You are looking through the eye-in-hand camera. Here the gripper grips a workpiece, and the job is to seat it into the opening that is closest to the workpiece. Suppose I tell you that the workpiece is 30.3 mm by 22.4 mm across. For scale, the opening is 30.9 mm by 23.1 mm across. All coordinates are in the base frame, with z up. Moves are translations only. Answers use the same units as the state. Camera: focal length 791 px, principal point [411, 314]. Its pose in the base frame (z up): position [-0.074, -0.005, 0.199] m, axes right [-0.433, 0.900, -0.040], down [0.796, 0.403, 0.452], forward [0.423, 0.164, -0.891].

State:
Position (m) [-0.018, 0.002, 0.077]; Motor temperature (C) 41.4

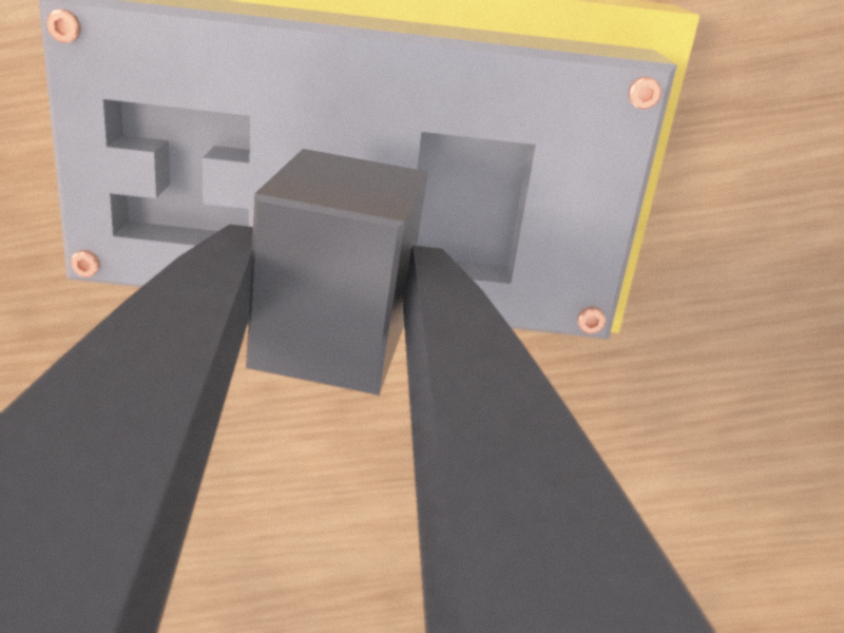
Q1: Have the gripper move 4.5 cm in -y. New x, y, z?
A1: [-0.018, -0.043, 0.077]

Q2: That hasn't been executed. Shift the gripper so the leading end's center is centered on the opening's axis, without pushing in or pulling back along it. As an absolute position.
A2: [-0.025, 0.022, 0.077]
